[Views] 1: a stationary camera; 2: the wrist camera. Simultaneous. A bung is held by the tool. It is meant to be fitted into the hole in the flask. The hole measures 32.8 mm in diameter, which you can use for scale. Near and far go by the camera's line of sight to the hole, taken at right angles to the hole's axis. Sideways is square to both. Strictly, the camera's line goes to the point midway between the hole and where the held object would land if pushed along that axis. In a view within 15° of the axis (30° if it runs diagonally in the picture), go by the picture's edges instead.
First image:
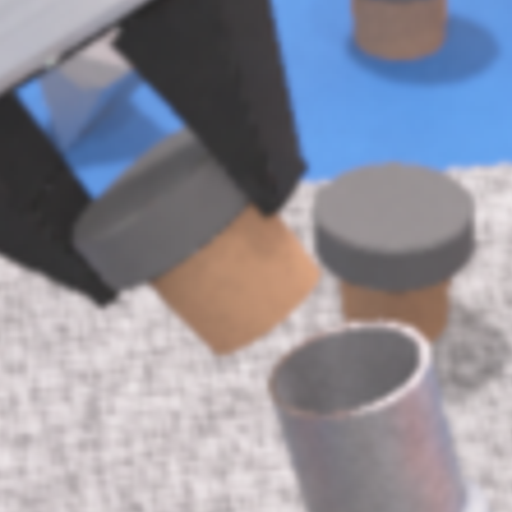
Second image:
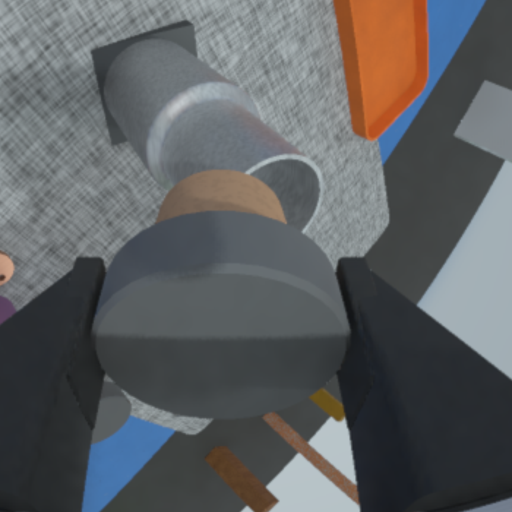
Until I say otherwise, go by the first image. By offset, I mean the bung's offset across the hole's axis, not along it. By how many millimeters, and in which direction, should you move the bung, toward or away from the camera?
17.6 mm toward the camera
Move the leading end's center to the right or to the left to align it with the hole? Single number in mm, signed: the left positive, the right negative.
-13.4
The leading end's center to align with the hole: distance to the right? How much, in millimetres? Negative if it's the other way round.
+13.4
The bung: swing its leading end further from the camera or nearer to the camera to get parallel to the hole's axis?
Further
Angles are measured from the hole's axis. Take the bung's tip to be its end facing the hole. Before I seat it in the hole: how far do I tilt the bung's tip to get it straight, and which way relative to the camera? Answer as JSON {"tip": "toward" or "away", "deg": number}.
{"tip": "away", "deg": 14}
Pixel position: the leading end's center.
[266, 311]
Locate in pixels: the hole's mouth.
[348, 368]
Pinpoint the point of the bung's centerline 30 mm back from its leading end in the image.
[178, 205]
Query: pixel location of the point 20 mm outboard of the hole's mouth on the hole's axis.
[326, 291]
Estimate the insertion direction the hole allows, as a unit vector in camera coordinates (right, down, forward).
[0.17, 0.77, 0.62]
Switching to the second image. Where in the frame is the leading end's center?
[220, 223]
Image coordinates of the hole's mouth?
[272, 211]
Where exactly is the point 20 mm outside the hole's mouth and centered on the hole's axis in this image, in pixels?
[313, 255]
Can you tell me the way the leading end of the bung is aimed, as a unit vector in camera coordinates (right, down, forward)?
[0.00, -0.54, 0.84]
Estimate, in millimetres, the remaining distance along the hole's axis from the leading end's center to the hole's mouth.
8.7 mm
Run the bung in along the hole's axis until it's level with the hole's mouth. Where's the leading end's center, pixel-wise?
[205, 203]
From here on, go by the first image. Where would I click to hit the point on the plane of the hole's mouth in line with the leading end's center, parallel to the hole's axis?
[276, 344]
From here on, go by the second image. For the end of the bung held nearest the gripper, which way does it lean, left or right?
left
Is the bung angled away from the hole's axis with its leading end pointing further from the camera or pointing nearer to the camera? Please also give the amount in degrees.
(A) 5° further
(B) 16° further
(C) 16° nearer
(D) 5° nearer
B
